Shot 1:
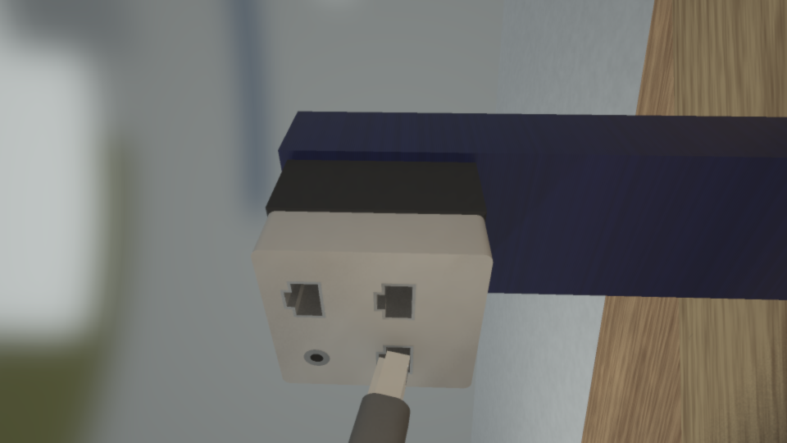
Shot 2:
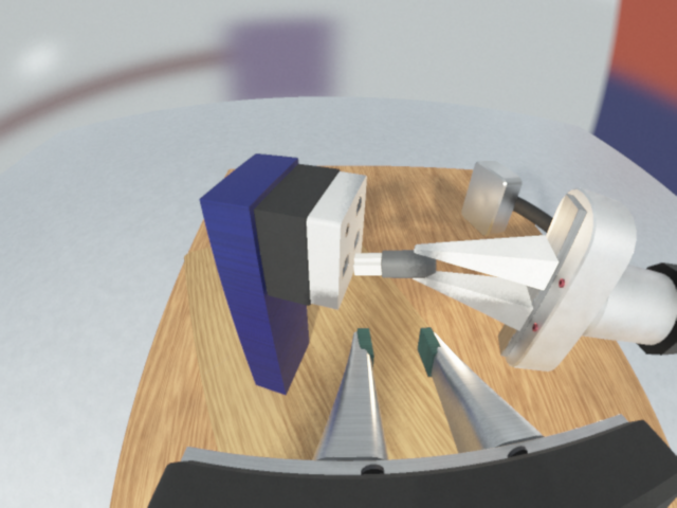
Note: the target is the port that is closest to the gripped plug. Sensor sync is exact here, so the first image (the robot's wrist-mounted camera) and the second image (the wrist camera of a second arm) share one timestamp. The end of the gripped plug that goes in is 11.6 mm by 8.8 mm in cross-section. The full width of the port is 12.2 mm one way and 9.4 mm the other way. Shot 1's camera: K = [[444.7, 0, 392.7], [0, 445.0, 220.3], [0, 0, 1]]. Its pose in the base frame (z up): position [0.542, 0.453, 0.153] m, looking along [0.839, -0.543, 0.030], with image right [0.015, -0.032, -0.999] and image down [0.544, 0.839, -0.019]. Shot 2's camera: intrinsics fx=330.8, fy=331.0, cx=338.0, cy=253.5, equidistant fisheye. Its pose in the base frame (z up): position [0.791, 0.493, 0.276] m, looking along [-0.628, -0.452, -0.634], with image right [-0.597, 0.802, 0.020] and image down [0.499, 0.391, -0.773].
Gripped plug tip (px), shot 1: [397, 366]
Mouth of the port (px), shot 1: [398, 360]
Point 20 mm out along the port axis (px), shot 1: [396, 424]
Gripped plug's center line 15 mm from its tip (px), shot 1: [385, 411]
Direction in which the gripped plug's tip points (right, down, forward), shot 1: [0.21, -0.51, 0.84]
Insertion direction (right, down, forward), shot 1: [0.04, -0.60, 0.80]
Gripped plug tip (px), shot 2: [355, 263]
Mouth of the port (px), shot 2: [345, 266]
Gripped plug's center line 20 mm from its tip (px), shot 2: [391, 264]
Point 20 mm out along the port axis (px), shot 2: [380, 273]
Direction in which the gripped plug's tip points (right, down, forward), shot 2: [-0.97, 0.00, 0.24]
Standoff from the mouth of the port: 5 mm
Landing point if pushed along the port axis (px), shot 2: [347, 262]
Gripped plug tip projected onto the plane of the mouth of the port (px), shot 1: [397, 352]

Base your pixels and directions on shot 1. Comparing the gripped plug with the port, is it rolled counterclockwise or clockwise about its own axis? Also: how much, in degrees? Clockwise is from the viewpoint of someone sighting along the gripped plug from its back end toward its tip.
Clockwise, 3°

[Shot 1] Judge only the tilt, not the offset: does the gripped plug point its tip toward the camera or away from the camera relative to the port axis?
Away

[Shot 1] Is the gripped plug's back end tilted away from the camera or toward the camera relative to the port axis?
Toward

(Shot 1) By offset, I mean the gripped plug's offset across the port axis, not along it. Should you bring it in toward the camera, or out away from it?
Out away from it

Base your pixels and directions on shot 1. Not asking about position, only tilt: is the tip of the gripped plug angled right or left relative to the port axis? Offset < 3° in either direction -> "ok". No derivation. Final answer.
Right

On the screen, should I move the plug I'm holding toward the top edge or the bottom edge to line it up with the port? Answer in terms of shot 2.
bottom
